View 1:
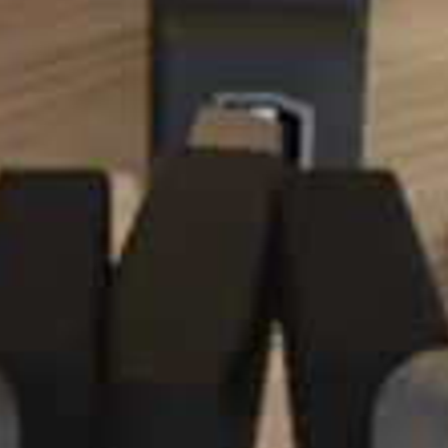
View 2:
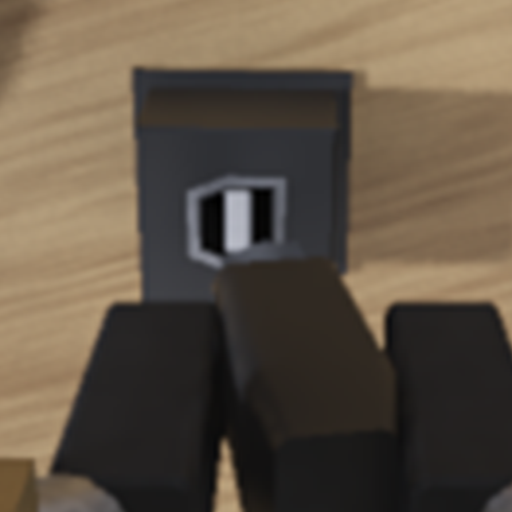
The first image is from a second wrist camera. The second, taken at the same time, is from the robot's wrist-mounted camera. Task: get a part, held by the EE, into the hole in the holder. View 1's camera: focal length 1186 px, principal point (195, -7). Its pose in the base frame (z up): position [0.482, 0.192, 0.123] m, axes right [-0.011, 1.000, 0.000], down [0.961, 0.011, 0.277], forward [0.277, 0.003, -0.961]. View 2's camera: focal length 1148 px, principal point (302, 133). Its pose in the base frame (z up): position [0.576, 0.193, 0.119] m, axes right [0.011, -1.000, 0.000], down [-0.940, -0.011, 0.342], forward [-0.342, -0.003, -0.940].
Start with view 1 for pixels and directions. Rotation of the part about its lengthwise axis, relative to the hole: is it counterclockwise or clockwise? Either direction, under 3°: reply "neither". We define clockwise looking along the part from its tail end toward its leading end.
neither
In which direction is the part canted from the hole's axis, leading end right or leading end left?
right
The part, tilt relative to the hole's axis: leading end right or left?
right
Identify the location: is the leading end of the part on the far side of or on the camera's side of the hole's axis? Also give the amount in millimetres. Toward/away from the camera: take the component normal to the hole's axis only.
3.0 mm to the camera's side
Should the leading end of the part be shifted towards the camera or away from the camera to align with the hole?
away
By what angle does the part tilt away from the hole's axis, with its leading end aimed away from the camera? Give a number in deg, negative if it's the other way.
-5
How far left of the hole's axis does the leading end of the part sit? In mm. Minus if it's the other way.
2.2
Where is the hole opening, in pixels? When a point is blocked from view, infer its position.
(263, 141)
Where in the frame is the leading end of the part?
(240, 146)
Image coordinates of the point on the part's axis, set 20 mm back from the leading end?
(207, 273)
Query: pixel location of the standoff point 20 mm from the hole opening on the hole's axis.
(276, 238)
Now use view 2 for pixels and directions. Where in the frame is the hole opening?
(236, 224)
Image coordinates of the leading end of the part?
(259, 282)
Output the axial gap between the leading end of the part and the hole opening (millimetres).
7.4
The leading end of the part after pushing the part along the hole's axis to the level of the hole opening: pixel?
(261, 248)
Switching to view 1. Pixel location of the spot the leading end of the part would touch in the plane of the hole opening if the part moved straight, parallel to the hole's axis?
(238, 116)
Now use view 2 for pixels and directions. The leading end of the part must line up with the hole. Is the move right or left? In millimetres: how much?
2.8 mm left
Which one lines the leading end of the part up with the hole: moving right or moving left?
left
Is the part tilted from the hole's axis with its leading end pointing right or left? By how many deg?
9° left
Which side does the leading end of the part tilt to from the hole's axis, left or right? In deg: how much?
9° left
